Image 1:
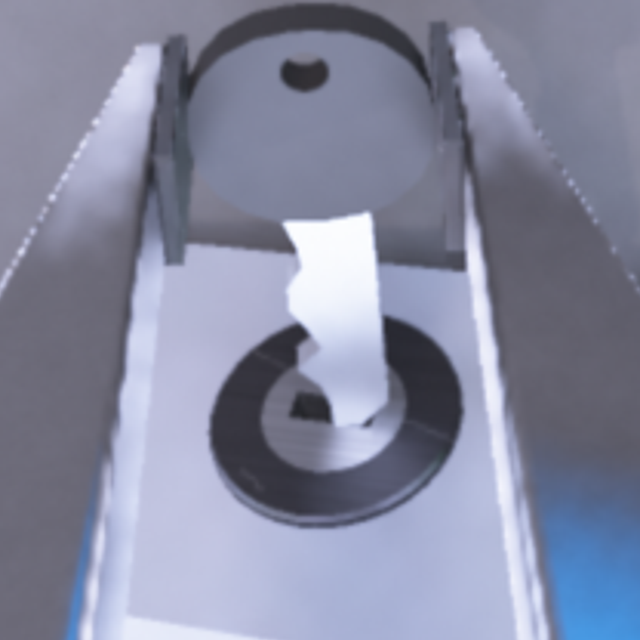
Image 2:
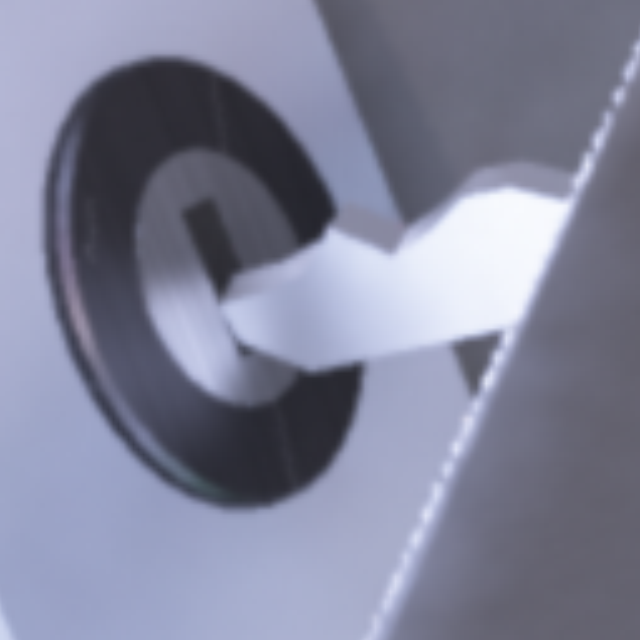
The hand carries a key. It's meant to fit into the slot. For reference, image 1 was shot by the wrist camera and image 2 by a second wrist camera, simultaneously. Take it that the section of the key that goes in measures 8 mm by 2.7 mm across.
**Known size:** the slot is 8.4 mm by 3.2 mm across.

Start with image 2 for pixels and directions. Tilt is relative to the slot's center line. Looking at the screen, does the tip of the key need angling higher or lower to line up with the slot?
Lower
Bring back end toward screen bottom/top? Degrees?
Toward screen top, 4°
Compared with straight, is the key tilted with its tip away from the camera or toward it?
It's tilted with its tip toward the camera.
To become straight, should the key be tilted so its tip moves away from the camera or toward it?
It should be tilted so its tip moves away from the camera.
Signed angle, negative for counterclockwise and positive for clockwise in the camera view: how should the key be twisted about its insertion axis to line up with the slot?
19°
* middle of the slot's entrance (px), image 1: (333, 409)
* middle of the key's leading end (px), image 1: (347, 414)
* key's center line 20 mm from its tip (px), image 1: (329, 261)
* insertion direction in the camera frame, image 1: [0.17, 0.69, 0.71]
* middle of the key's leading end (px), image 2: (237, 307)
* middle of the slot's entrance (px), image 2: (226, 277)
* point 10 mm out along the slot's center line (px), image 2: (377, 229)
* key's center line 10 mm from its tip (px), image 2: (403, 268)
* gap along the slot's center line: 0 mm
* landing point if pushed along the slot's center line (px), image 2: (232, 309)
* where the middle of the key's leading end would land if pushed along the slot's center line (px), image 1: (348, 416)
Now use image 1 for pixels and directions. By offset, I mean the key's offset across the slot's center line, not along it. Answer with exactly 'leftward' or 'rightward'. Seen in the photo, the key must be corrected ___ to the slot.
leftward
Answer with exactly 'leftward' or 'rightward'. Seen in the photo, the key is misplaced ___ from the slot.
rightward
